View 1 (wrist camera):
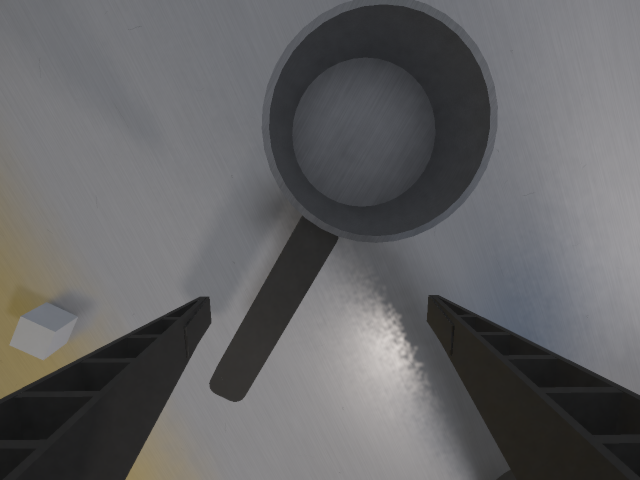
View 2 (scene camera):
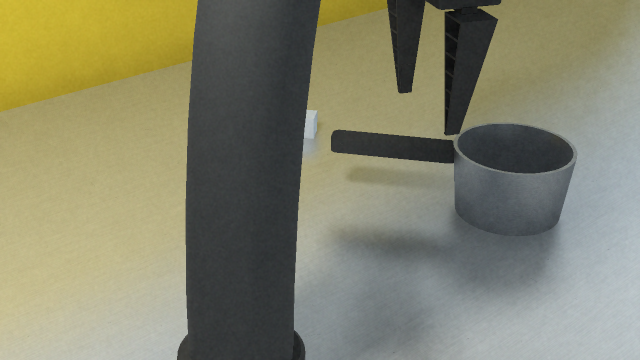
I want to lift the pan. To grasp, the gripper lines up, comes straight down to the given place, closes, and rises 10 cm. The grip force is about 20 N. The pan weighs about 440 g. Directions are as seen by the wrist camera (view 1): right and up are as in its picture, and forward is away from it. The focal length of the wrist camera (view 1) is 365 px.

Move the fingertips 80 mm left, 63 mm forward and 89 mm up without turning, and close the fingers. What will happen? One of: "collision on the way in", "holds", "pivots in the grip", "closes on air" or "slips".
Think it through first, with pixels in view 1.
Open fingertips: (110, 143) and (265, 142)
Their height above the table: 17 mm
Way in: a finger hits the pan at (261, 128).
Answer: collision on the way in

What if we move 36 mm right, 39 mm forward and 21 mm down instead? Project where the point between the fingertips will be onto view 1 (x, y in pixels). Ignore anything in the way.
(386, 333)

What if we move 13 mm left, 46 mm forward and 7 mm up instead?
(296, 281)

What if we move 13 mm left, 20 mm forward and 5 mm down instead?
(291, 310)

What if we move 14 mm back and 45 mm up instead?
(319, 202)

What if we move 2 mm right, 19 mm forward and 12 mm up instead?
(324, 276)

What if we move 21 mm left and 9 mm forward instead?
(273, 305)

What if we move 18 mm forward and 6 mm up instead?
(319, 290)

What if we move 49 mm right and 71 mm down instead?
(432, 472)
